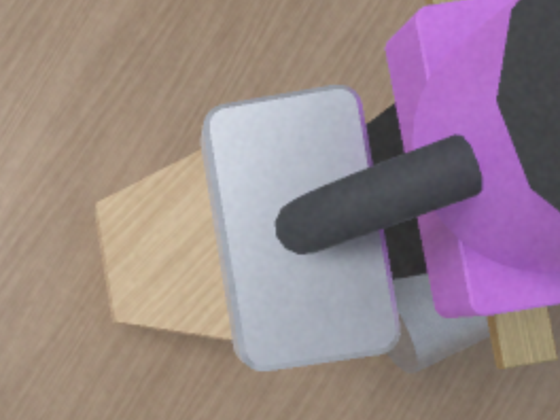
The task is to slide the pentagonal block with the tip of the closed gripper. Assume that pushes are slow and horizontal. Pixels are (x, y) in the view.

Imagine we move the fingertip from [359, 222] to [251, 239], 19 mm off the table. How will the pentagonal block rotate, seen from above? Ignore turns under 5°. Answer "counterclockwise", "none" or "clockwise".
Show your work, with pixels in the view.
In the view, it goes mostly left.
The center of mass is at [183, 252].
The push's line passes through the center of mass.
Pushing left, through the center of mass, slides it with almost no turn.
Answer: none
